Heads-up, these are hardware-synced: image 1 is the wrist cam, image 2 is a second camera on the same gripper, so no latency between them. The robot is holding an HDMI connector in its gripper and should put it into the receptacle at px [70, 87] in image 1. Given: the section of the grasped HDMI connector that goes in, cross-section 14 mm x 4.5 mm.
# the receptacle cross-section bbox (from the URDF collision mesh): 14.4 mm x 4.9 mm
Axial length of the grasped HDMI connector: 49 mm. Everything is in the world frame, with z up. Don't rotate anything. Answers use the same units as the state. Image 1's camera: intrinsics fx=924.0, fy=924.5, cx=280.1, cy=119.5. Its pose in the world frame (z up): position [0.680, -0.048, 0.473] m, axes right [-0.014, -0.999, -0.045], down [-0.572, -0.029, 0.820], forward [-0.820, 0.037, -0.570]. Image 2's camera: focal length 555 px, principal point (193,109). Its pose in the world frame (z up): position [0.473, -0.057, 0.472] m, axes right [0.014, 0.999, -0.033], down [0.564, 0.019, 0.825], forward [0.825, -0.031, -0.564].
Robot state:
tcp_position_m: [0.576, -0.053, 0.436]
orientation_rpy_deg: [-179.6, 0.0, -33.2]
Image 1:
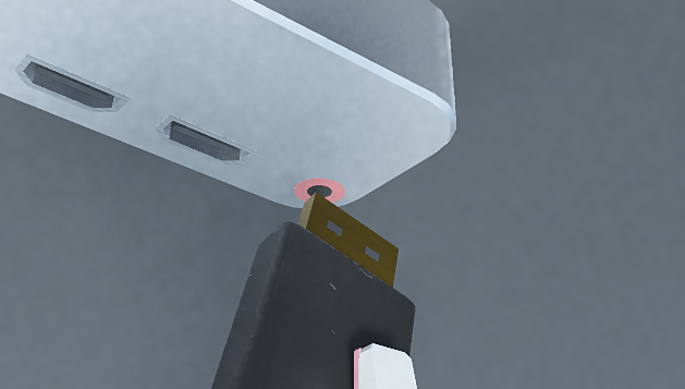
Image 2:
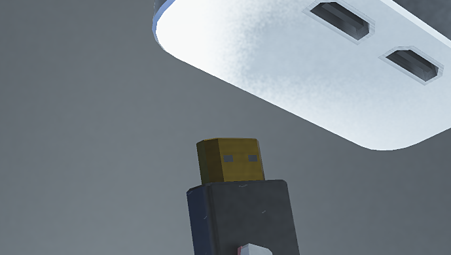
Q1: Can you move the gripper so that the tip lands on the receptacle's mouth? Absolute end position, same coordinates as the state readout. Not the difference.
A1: [0.577, -0.012, 0.415]

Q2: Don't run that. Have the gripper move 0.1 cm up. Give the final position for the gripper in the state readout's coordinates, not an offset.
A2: [0.576, -0.053, 0.437]
